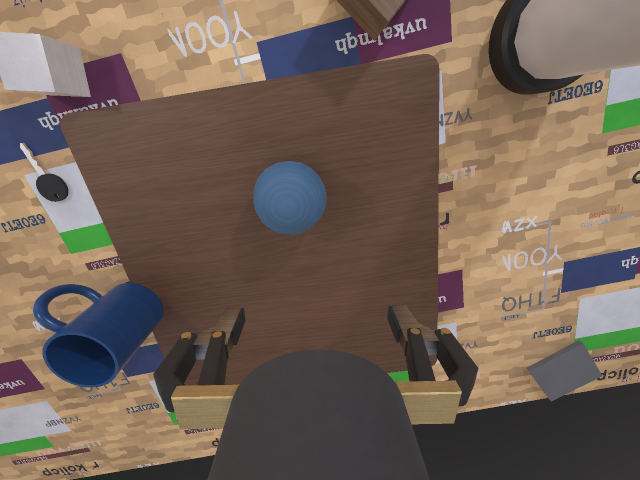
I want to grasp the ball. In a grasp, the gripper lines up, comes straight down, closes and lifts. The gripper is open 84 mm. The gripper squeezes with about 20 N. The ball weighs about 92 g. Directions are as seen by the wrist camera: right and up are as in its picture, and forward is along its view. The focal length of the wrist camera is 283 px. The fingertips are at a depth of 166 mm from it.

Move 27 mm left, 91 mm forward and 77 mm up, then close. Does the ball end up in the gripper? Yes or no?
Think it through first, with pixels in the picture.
Open fingertips: [241, 203] and [334, 202]
Their height above the table: 37 mm
Way in: clear.
The fingers overlap it by 29 mm from their tips.
Width at the pads: 66 mm
Once gripped, the pads press on it about 10° from head-on.
Weight: about 92 g
Center of mass: [290, 198], 3 mm horizontally from the middle of where it's gripped
The pads can hold that.
Answer: Yes
